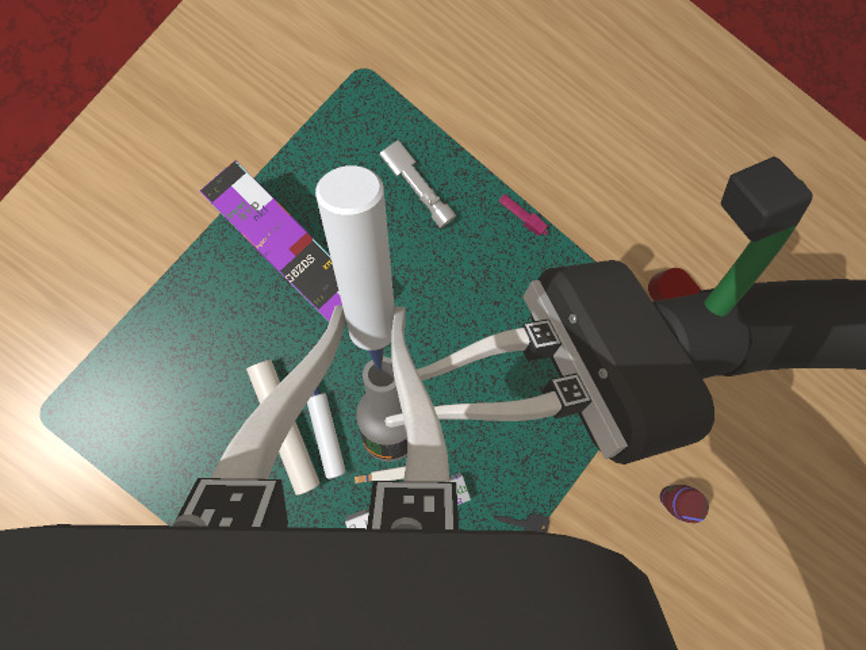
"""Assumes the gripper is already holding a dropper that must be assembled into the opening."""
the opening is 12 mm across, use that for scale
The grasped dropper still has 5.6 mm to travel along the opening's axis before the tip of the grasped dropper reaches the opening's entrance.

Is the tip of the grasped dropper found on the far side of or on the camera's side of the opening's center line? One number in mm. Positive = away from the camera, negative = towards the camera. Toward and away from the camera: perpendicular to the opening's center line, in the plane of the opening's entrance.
-0.2
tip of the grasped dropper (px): (379, 368)
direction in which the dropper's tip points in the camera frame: [-0.01, 0.52, 0.85]
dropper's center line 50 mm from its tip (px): (368, 301)
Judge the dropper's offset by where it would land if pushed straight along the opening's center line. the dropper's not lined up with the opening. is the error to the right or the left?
to the left
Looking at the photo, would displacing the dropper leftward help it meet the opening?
No
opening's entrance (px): (382, 374)
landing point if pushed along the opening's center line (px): (380, 374)
